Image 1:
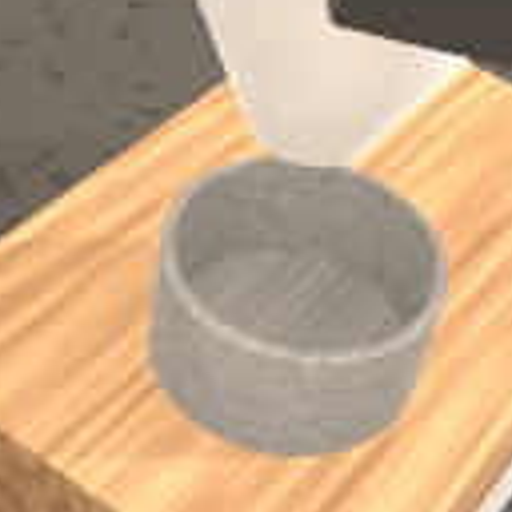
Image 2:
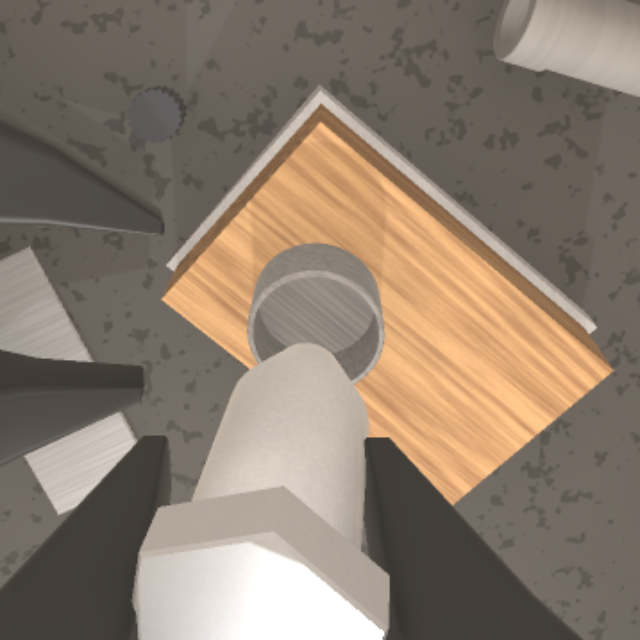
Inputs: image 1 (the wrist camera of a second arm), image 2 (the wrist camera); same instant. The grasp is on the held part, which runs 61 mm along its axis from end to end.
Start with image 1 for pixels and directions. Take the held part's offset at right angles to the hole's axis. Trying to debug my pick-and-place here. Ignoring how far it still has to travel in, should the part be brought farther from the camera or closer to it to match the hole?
Farther
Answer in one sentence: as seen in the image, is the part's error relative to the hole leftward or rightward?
Its error is leftward.
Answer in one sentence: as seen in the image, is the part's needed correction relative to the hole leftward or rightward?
Its needed correction is rightward.
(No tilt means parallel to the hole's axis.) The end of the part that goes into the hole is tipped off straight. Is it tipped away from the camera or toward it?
away
